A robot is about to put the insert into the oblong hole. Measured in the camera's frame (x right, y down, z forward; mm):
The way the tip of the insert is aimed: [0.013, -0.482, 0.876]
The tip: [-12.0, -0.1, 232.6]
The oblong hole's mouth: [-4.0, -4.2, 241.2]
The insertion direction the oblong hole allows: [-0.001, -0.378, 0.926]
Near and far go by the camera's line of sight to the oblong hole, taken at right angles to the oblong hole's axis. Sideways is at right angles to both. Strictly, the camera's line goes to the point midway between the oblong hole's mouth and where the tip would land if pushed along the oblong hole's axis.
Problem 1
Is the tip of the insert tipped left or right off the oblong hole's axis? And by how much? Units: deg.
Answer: 0°

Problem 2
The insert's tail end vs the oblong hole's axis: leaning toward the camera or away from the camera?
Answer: away

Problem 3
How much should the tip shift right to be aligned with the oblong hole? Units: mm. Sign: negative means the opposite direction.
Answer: 8.0

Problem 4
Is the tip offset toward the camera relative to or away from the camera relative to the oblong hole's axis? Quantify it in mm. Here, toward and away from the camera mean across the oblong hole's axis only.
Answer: away, 1.2 mm
